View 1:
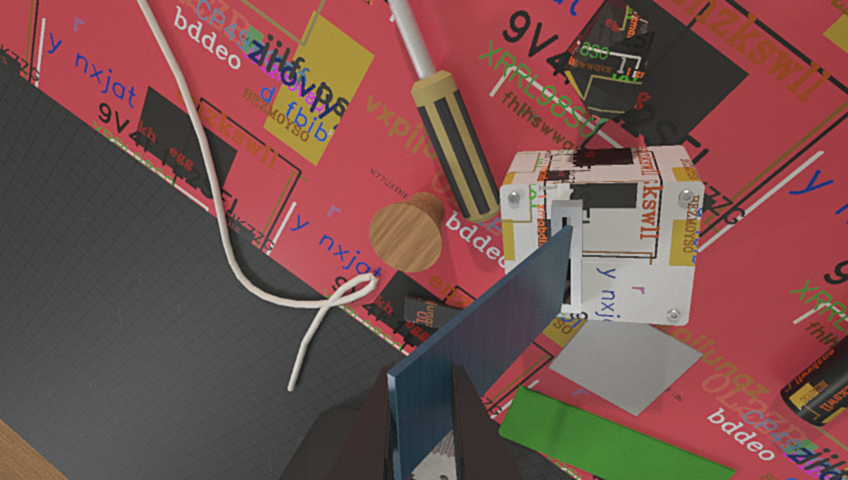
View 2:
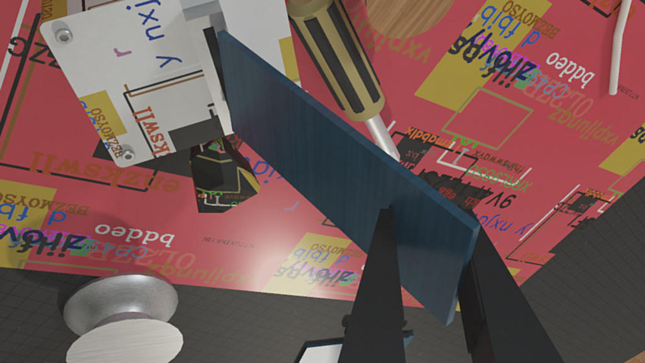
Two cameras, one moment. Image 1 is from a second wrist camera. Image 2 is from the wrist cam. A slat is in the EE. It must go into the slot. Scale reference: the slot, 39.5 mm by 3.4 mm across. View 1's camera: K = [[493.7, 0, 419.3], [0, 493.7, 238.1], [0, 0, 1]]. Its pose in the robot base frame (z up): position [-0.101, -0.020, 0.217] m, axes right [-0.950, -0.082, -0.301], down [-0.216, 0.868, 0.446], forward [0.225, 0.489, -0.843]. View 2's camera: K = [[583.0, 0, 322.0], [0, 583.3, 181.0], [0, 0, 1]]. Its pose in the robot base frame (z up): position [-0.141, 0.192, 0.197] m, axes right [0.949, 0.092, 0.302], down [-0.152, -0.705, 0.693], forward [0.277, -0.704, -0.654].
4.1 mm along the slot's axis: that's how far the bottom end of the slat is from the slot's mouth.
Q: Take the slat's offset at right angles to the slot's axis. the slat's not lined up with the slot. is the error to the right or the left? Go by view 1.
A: to the left

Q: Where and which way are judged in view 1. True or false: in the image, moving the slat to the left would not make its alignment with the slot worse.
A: False

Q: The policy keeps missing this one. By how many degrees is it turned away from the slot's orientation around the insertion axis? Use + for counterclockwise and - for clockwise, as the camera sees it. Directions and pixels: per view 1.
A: -7.2°

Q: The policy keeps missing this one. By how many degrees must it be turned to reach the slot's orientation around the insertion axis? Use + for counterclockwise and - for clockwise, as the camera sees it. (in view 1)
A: 7.2°

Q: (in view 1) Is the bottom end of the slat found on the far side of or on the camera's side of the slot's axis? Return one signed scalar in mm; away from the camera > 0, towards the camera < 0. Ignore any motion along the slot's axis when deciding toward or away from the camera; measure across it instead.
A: 1

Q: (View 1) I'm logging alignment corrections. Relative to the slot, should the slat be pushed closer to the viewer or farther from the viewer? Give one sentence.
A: It should be pushed closer to the viewer.

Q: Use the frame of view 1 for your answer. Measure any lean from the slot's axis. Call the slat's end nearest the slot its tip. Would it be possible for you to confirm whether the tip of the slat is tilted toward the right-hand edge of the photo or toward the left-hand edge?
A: It is tilted toward the right-hand edge.

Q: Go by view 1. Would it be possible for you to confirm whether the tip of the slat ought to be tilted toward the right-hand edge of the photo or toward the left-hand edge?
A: It ought to be tilted toward the left-hand edge.
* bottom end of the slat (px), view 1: (564, 269)
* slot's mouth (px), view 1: (566, 262)
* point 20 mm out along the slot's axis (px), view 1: (563, 289)
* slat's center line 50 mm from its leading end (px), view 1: (495, 335)
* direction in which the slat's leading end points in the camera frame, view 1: [0.63, -0.38, 0.68]
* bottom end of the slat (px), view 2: (228, 83)
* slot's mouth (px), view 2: (224, 78)
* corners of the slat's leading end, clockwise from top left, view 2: (216, 32), (223, 29), (238, 127), (231, 130)
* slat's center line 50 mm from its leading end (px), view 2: (327, 167)
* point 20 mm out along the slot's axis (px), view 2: (236, 116)
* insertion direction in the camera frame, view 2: [-0.30, -0.69, 0.65]
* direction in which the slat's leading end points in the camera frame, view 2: [-0.64, -0.55, 0.54]
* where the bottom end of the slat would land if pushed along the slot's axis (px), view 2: (225, 76)
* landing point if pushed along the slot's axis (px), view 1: (564, 264)
